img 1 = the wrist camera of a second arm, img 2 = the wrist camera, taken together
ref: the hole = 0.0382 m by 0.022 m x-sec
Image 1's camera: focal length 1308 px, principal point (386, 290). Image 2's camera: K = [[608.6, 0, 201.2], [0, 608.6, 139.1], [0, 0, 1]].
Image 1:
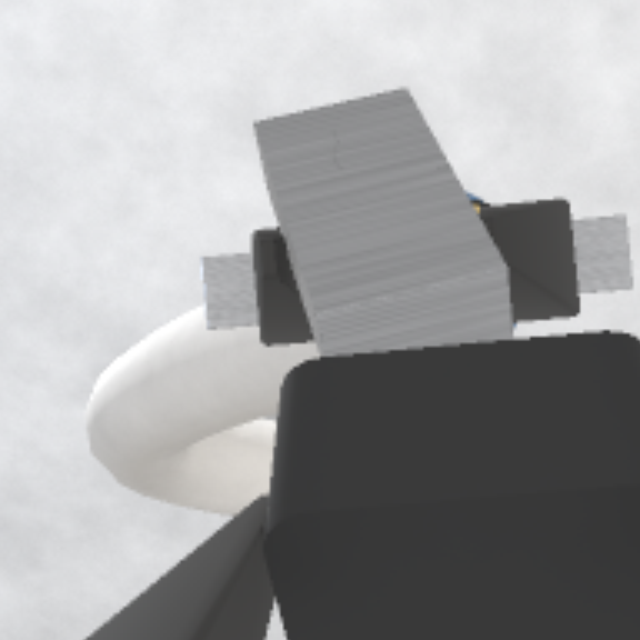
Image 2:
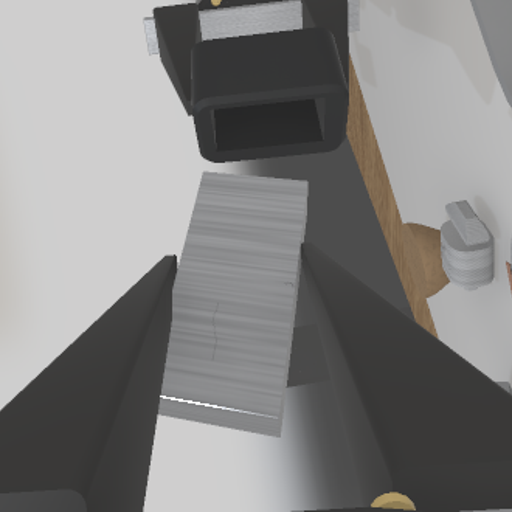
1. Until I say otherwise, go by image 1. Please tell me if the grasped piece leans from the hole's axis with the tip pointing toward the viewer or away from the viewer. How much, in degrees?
1° toward

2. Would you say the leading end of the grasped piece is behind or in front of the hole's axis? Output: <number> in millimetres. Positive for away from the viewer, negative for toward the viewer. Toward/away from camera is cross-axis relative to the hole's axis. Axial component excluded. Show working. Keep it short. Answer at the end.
Tip at (418, 330), hole at (465, 438)
Gap along the axis ≈ 27.1 mm
Pushed straight in, it lands at (420, 443)
Its miss has a component of 3.5 px away from the viewer
Scale that way ≈ 4.95 px/mm
Offset = 3.5 / 4.95 = 0.7 mm
Answer: 0.7

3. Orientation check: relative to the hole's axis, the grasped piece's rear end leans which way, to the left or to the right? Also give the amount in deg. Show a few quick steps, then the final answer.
Tip at (418, 330)
50 mm back along its center line: (354, 181)
If it were straight, that would be at (415, 171)
The difference has a component of 60.8 px to the left
At about 5.11 px/mm, that's 60.8 / 5.11 = 11.9 mm
Its rear end leans asin(11.9 / 50) = 14° that way, so its tip points to the right
Answer: 14° left
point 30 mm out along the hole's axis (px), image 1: (458, 314)
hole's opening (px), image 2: (268, 125)
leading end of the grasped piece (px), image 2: (255, 191)
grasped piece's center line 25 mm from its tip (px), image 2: (243, 260)
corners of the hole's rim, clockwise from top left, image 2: (209, 109), (325, 97), (323, 140), (216, 151)
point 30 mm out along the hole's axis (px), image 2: (278, 196)
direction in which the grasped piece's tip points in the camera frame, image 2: [0.21, -0.76, 0.62]
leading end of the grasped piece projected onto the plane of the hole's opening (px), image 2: (248, 127)
